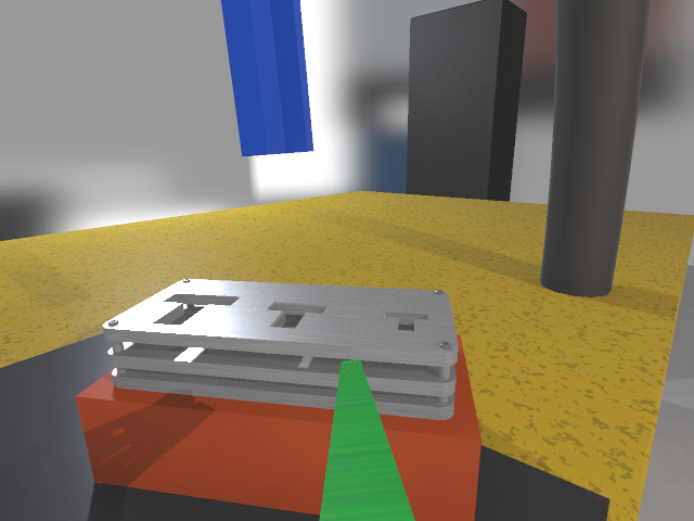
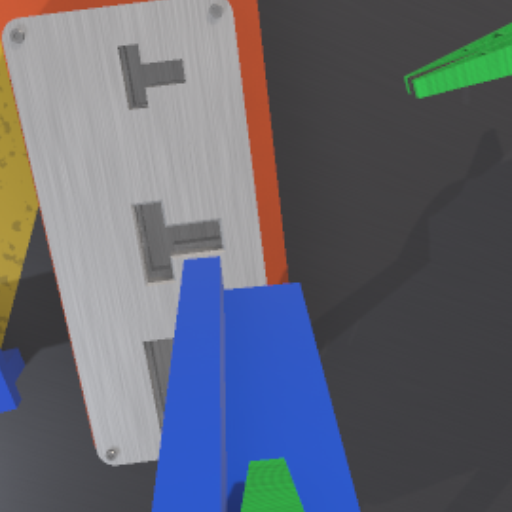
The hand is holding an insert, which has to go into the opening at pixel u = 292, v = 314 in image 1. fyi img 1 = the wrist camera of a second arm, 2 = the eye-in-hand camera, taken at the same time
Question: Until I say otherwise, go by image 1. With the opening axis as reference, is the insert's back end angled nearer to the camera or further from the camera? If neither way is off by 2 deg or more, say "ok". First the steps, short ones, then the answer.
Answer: Leading end at (269, 154)
50 mm back along its center line: (253, 19)
If it were straight, that would be at (261, 18)
The difference has a component of 0.8 px further from the camera
At about 0.81 px/mm, that's 0.8 / 0.81 = 1.0 mm
Its back end leans asin(1.0 / 50) = 1° that way, so its leading end points nearer to the camera
Answer: ok
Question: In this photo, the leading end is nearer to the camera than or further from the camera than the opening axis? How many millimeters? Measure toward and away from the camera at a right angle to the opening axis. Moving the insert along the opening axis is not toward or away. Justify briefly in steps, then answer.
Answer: Image 1: leading end at (269, 154), opening at (292, 314)
Image 2: leading end at (245, 306), opening at (180, 240)
Let g be the gap along the axis, d the offset away from image 1's camera, and s the offset to the right in image 1
s ≈ -5.9 mm
In image 1 it looks 66.3 mm out along the axis: 0.92 g + 0.39 d + 0.01 s = 66.3
In image 2 it looks 20.3 mm across the axis (right is positive): -0.77 d - 0.64 s = 20.3
Solving: g = 81.2 mm, d = -21.5 mm
Answer: nearer, 21.5 mm
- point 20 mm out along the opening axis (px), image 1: (290, 278)
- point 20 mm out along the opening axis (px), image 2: (177, 256)
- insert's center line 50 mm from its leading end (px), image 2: (253, 405)
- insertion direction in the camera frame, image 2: [-0.05, -0.35, 0.93]
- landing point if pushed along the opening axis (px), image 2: (240, 228)
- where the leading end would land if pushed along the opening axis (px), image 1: (281, 333)
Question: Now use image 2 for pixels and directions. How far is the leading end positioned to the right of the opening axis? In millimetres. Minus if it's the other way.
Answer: 21.4
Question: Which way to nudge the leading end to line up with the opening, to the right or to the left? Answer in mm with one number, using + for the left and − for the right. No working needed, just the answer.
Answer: 21.4
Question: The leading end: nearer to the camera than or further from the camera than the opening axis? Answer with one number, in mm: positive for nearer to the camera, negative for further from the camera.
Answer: 6.3
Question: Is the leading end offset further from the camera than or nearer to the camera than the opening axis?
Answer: nearer
